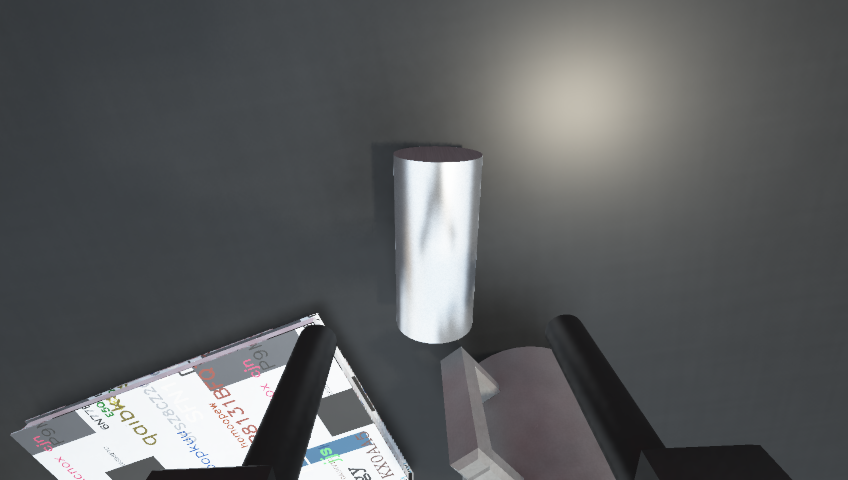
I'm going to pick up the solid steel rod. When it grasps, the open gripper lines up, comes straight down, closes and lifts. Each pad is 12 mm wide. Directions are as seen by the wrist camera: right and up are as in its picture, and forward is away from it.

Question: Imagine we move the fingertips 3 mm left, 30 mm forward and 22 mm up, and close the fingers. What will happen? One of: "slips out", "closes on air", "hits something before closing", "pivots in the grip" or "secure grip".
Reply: slips out
